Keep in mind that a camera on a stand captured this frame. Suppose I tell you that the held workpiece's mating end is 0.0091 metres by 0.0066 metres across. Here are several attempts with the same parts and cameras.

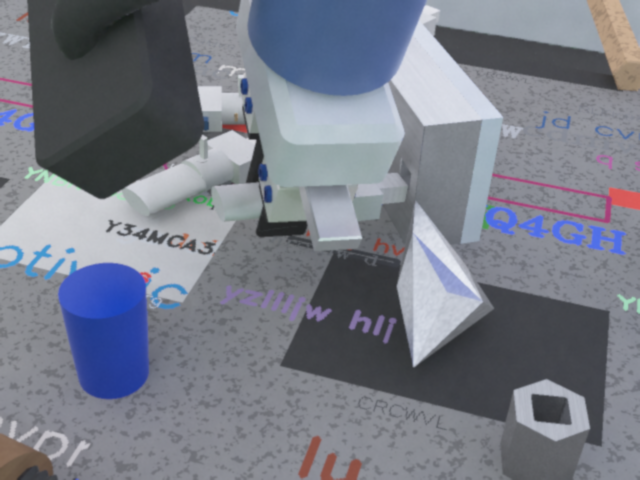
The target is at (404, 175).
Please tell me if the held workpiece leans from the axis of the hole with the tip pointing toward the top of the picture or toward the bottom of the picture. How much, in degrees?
down, 2°

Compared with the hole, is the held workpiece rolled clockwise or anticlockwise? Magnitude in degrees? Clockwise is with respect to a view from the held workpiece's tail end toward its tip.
anticlockwise, 2°
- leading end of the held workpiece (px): (401, 187)

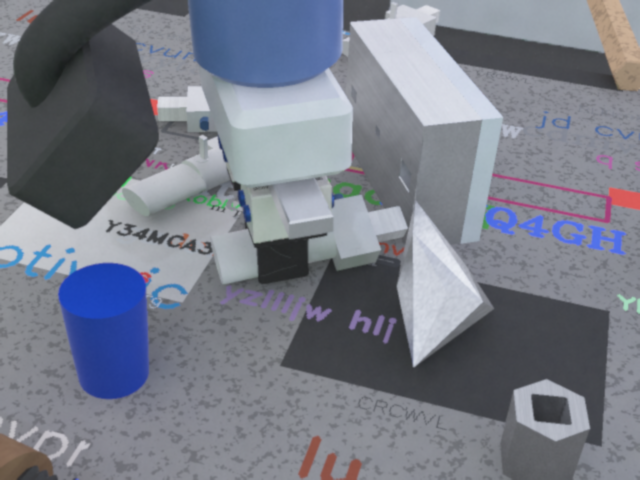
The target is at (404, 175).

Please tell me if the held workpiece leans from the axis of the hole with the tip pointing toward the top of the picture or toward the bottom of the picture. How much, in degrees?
up, 4°

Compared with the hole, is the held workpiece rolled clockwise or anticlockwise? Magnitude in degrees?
clockwise, 27°
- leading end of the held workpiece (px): (401, 221)
